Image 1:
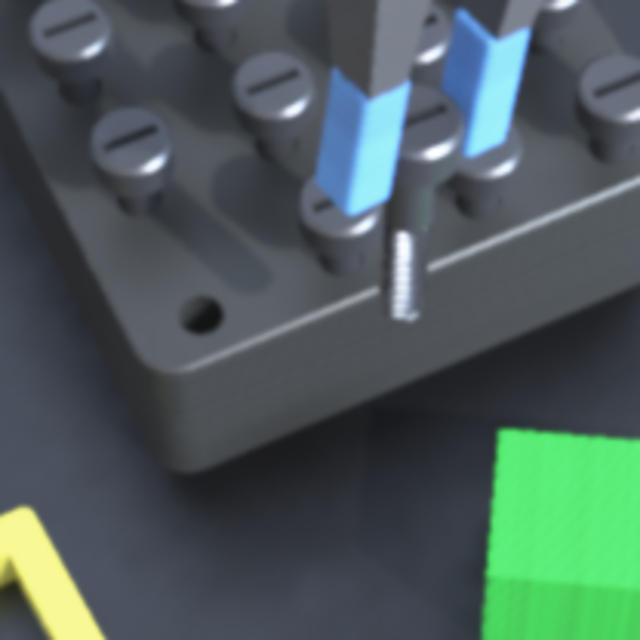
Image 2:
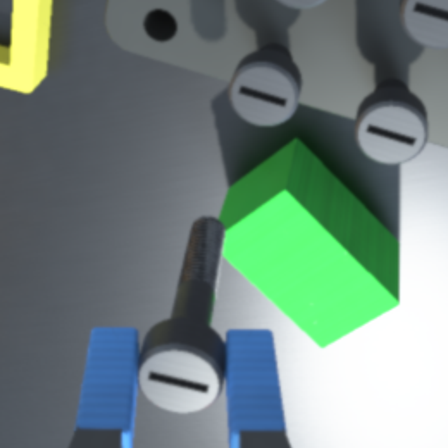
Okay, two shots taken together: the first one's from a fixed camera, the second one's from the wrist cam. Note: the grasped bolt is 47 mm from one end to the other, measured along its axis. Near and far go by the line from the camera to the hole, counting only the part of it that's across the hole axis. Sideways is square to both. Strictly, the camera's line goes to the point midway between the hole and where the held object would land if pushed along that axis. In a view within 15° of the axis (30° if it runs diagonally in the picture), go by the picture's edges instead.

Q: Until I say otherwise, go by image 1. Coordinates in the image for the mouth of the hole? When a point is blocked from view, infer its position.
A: (201, 315)

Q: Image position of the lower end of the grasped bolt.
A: (400, 302)

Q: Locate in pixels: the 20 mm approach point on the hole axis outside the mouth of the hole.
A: (194, 256)

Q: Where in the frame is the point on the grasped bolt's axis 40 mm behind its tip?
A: (413, 149)

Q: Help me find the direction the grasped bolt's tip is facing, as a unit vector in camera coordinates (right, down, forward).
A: [-0.04, 0.56, 0.83]

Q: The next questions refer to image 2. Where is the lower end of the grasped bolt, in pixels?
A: (208, 230)

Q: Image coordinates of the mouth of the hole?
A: (160, 25)

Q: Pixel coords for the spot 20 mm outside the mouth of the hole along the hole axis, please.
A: (137, 58)

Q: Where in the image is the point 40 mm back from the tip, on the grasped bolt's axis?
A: (184, 352)

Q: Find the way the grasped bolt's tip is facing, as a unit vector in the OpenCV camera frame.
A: [0.12, -0.44, 0.89]

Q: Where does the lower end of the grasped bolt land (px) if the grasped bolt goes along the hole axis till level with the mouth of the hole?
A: (232, 160)

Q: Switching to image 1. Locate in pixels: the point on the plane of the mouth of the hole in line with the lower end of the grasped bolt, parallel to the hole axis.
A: (399, 391)

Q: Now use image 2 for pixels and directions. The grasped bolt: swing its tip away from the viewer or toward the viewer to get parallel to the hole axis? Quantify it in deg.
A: toward, 5°

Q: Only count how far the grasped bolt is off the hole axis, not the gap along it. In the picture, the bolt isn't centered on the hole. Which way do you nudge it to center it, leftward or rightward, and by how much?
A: Leftward, 30 mm

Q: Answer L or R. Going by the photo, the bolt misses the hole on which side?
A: R

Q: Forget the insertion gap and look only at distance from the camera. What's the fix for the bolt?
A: Move it toward the camera.

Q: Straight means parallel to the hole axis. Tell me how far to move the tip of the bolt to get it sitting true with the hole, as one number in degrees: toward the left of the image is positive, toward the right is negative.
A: -4°

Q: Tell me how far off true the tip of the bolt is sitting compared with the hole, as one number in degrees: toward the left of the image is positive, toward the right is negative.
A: 4°
